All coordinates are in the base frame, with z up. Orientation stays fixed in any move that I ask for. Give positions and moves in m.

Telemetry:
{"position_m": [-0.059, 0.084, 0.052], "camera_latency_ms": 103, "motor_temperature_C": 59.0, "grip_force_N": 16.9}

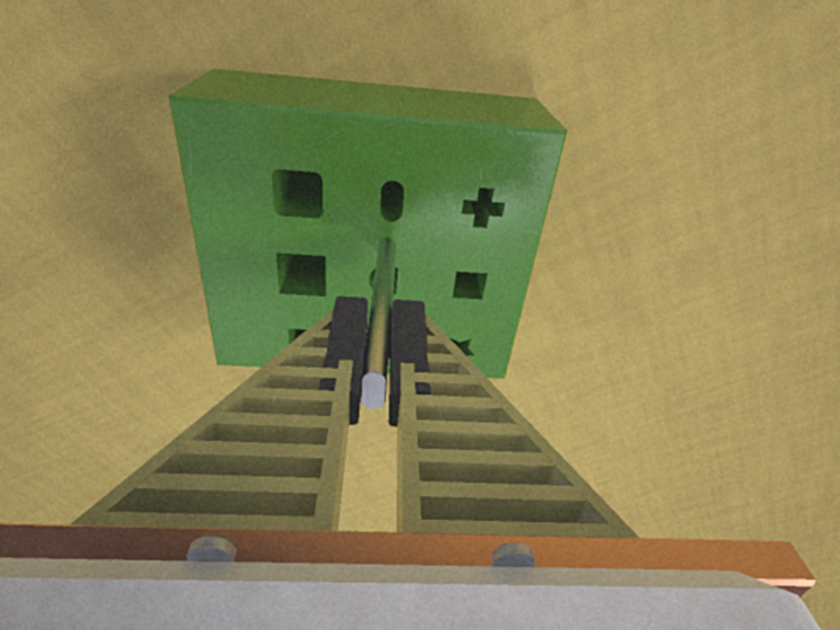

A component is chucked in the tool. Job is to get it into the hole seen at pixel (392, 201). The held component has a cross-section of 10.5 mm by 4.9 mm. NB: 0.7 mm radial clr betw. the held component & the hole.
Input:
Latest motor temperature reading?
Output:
59.0 C
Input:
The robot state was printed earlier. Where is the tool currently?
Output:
[-0.059, 0.084, 0.052]
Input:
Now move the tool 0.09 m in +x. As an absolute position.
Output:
[0.031, 0.084, 0.052]
